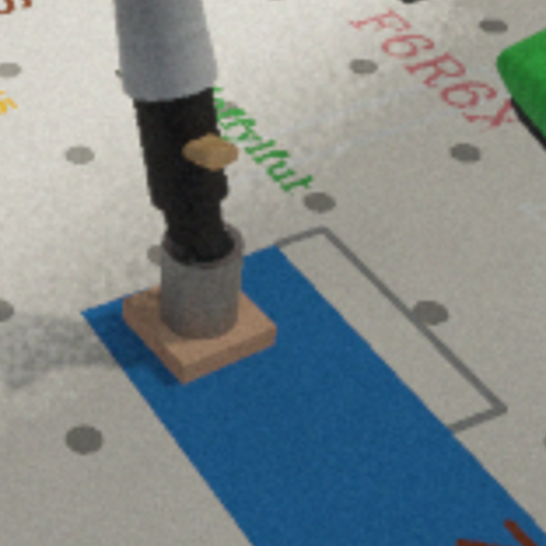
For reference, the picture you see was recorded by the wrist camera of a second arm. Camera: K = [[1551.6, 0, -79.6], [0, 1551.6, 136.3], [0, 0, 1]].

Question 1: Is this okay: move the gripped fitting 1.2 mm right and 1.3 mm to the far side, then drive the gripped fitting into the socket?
No. Swing the gripped fitting's back end 11° right and 13° to the near side, pivoting on its tip. Then make that move, and slide it straight in.
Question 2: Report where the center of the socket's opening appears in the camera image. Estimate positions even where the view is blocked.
(202, 241)
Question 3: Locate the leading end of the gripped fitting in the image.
(195, 231)
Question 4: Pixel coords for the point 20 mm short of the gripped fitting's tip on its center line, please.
(176, 118)
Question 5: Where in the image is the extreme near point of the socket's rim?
(201, 261)
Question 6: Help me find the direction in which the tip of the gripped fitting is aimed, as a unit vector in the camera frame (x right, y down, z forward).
[0.21, 0.90, 0.37]
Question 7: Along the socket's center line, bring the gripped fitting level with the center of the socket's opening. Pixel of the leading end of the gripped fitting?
(194, 246)
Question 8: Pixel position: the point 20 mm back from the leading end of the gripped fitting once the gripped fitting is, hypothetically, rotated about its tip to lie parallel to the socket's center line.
(201, 132)
